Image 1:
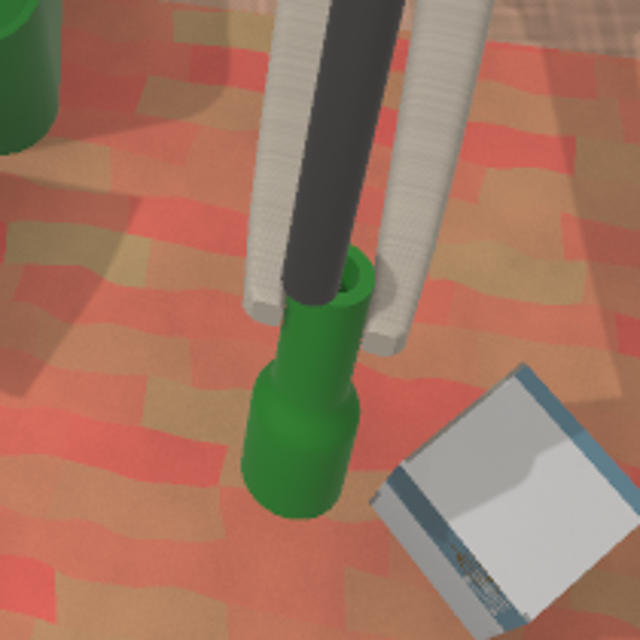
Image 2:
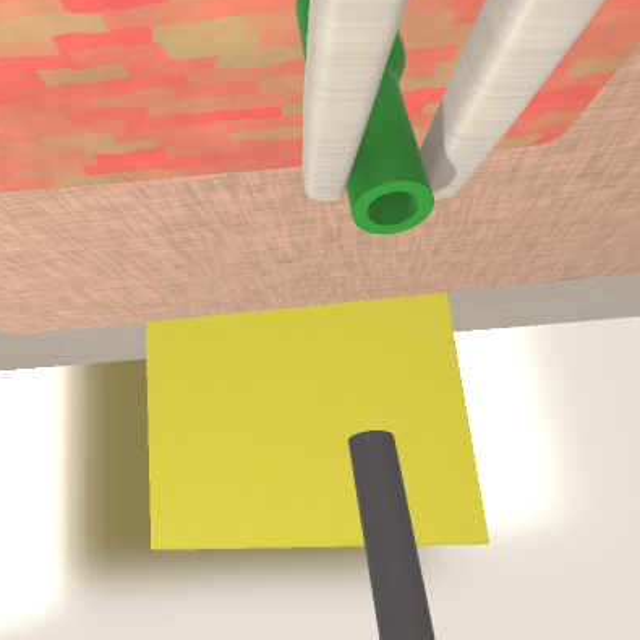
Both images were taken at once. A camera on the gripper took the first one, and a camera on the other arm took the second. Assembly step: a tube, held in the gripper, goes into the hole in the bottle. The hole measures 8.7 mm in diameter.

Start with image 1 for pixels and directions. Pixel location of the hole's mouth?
(333, 271)

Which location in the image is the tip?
(310, 281)

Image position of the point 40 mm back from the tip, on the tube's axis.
(351, 82)

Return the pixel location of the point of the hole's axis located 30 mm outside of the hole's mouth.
(358, 149)

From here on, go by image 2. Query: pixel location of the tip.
(370, 439)

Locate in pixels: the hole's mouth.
(392, 208)

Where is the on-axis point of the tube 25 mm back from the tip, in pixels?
(399, 596)

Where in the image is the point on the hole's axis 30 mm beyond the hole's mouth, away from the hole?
(432, 364)

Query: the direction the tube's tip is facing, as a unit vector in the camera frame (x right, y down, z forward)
[-0.01, -0.80, 0.60]

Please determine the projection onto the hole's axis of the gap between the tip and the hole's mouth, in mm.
30 mm

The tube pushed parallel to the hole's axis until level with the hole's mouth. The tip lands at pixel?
(345, 296)

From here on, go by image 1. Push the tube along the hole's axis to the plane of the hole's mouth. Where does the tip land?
(286, 403)

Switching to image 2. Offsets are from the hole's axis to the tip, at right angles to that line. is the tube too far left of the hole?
yes

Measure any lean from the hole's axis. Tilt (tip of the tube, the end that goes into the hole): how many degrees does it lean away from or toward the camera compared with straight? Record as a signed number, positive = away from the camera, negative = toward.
-1.8°

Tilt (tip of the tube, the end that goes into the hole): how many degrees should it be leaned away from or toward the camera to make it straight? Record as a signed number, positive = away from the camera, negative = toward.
1.8°

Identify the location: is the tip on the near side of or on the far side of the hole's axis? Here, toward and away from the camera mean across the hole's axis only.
far side

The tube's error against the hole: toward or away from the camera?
Away
